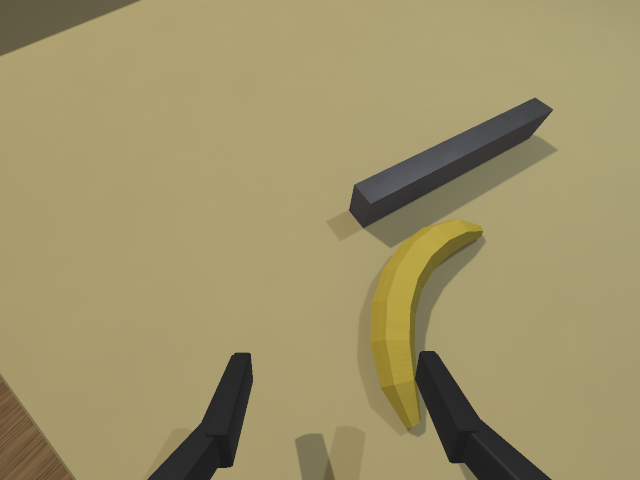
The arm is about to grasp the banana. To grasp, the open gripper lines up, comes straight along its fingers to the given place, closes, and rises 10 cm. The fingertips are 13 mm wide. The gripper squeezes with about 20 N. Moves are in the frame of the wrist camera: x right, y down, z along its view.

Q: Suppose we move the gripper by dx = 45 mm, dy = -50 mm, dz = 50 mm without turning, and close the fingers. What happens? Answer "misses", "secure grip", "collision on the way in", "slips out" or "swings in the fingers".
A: misses

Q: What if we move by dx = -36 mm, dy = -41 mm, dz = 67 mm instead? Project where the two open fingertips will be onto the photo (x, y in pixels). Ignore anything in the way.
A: (222, 258) and (327, 258)

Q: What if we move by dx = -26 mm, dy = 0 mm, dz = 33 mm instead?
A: (219, 338) and (348, 337)

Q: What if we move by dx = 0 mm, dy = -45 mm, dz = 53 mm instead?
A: (273, 253) and (386, 253)

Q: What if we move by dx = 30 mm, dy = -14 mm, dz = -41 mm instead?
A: (328, 386) and (579, 383)

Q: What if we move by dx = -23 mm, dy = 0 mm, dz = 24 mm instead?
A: (217, 344) and (354, 344)
